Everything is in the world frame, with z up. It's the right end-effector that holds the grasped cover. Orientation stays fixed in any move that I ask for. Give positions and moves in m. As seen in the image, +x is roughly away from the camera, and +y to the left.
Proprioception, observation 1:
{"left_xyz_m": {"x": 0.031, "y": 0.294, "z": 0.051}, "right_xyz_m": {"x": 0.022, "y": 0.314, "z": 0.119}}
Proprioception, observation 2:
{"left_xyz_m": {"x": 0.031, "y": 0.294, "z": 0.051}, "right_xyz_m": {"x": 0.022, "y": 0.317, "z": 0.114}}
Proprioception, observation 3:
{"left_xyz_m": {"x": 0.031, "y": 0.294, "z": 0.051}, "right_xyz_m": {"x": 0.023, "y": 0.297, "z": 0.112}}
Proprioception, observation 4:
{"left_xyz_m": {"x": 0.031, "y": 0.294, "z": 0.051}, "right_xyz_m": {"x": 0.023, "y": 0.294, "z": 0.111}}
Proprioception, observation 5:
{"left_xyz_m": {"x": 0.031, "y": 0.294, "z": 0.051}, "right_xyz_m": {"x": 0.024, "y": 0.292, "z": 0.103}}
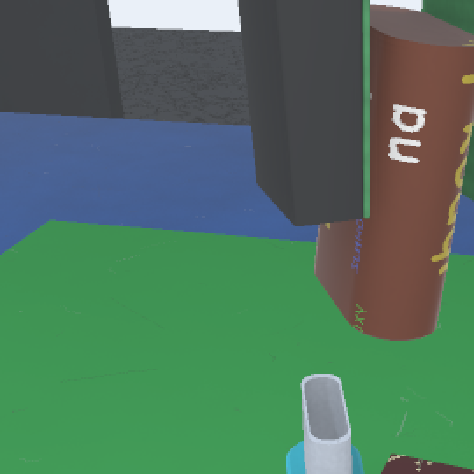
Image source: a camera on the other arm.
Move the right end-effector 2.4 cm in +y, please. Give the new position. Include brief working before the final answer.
Now at {"x": 0.024, "y": 0.292, "z": 0.103}
Move by {"x": 0.000, "y": 0.024, "z": 0.000}
x: 0.024 + 0.000 = 0.024
y: 0.292 + 0.024 = 0.316
z: 0.103 + 0.000 = 0.103
Answer: {"x": 0.024, "y": 0.316, "z": 0.103}

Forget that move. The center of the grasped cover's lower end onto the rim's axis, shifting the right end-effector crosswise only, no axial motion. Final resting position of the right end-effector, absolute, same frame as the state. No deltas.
{"x": 0.021, "y": 0.298, "z": 0.103}

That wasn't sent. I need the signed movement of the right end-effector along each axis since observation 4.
{"x": 0.001, "y": -0.002, "z": -0.008}
